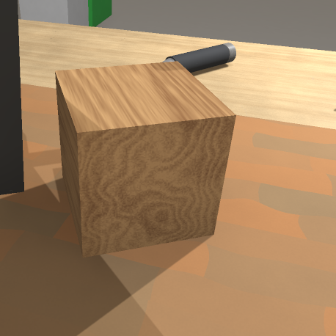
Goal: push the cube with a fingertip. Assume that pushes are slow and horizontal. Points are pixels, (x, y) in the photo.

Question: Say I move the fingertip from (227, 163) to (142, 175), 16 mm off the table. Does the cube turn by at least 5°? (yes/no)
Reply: no
